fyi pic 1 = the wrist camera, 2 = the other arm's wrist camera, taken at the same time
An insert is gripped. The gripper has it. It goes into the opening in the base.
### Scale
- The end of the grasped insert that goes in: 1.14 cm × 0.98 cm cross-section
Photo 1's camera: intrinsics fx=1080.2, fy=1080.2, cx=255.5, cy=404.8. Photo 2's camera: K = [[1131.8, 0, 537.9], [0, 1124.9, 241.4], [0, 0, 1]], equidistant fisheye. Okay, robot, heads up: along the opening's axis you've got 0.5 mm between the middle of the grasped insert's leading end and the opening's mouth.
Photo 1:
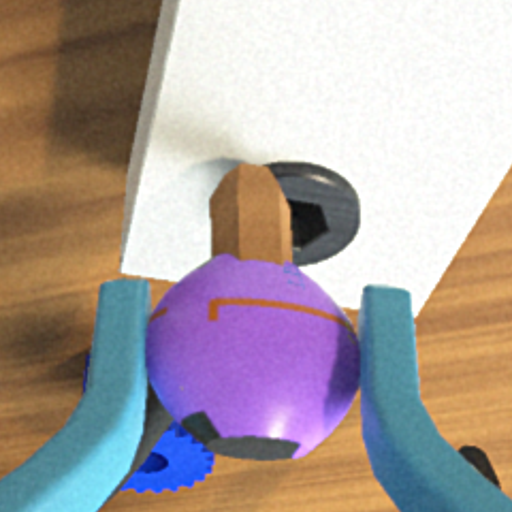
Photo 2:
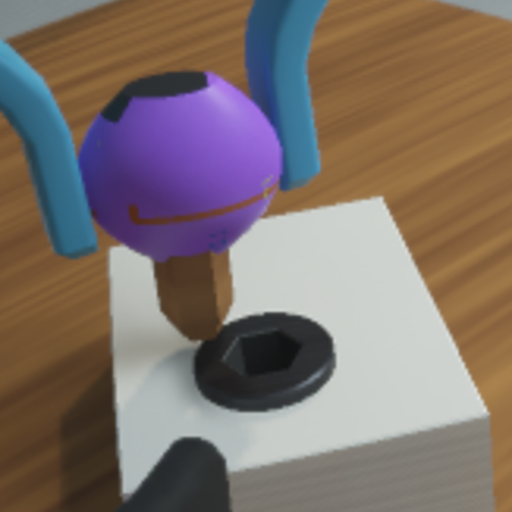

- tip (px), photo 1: (249, 178)
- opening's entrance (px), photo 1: (290, 224)
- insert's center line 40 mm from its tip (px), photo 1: (257, 439)
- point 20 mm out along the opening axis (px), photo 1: (292, 335)
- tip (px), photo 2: (200, 327)
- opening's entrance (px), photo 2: (262, 351)
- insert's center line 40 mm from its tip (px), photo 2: (170, 91)
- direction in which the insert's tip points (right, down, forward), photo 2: [-0.07, 0.82, 0.57]
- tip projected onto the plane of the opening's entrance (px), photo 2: (201, 330)
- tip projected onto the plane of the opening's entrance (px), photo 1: (249, 175)
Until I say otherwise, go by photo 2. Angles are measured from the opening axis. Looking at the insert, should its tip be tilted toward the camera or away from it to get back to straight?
toward
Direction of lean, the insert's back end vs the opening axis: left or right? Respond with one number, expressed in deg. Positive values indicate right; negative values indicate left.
3
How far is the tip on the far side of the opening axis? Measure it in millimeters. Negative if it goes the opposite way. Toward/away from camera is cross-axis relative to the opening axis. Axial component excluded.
8.6
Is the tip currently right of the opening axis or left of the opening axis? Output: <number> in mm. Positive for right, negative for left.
-8.3
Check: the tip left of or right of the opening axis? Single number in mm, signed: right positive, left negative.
-8.3
